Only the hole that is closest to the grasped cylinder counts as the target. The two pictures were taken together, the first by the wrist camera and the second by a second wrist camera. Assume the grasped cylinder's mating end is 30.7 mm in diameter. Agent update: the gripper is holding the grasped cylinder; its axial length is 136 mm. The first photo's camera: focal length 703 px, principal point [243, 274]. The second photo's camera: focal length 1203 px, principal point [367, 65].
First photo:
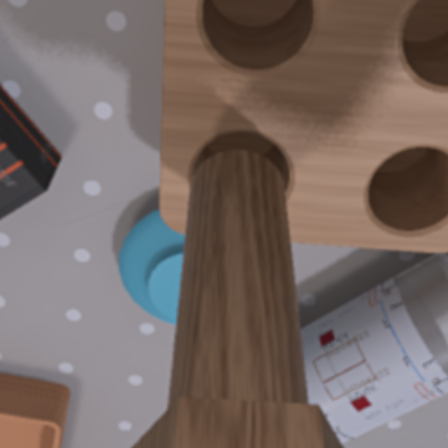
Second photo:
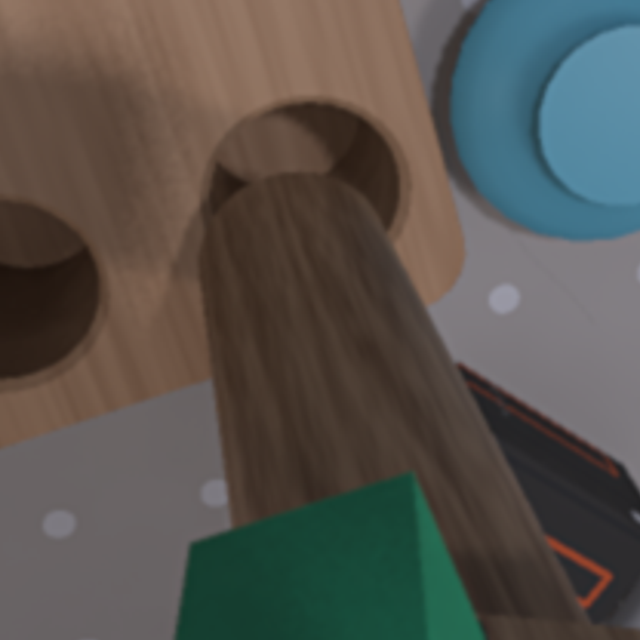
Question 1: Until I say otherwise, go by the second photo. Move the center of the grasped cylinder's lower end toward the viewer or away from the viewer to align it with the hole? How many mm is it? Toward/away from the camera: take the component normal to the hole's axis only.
Toward, 2.1 mm
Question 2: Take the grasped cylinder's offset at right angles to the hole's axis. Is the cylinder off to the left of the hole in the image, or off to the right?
It's off to the left.
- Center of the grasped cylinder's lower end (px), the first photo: [237, 192]
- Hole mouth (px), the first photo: [241, 179]
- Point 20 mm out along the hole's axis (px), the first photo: [241, 208]
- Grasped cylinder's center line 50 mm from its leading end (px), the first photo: [237, 288]
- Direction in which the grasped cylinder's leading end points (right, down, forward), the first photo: [-0.01, -0.60, 0.80]
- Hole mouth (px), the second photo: [307, 197]
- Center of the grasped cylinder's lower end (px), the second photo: [294, 261]
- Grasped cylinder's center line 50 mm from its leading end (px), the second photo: [347, 430]
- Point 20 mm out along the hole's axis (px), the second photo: [321, 243]
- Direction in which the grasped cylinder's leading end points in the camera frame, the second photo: [-0.19, -0.26, 0.95]
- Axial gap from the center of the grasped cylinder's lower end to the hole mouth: 19.2 mm
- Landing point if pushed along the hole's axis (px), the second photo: [282, 215]
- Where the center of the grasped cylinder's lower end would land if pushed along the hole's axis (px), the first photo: [237, 165]
